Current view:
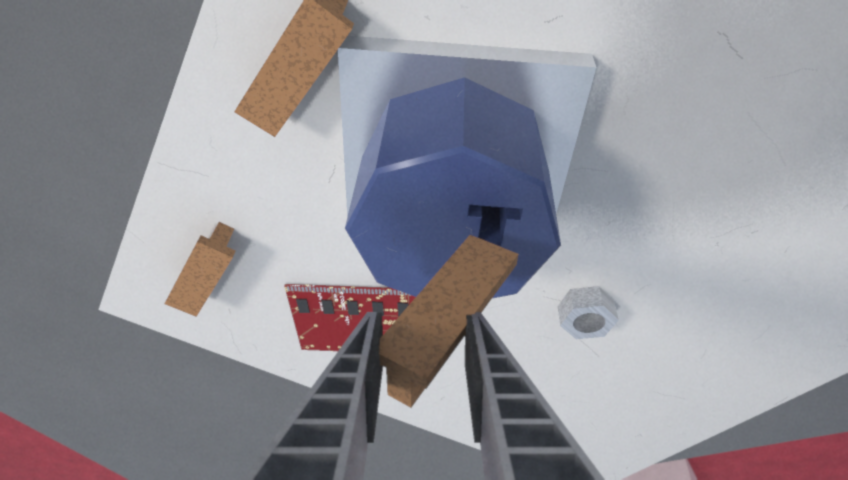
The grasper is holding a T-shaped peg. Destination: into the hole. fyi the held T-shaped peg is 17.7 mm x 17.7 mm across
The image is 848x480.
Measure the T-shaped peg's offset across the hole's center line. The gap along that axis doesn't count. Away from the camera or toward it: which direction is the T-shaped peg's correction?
Toward the camera.
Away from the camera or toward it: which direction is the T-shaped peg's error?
Away from the camera.
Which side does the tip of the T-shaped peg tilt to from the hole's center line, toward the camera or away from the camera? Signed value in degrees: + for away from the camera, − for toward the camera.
5
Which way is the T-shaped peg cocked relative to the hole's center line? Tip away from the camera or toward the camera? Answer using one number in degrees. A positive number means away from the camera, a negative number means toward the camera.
5
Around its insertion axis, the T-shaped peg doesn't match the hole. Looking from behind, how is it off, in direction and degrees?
Counter-clockwise by 3°
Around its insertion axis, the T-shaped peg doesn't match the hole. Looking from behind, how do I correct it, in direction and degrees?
Clockwise by 3°
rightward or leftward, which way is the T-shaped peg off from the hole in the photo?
leftward
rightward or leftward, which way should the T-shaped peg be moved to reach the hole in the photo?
rightward
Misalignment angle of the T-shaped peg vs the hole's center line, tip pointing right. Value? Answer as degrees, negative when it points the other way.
28
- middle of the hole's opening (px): (492, 227)
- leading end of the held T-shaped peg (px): (491, 263)
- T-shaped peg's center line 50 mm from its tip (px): (411, 367)
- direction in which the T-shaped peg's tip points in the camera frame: [0.53, -0.56, 0.64]
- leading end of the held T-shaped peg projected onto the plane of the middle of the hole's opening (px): (490, 238)
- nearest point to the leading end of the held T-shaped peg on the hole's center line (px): (493, 252)
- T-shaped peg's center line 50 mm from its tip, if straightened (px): (495, 393)
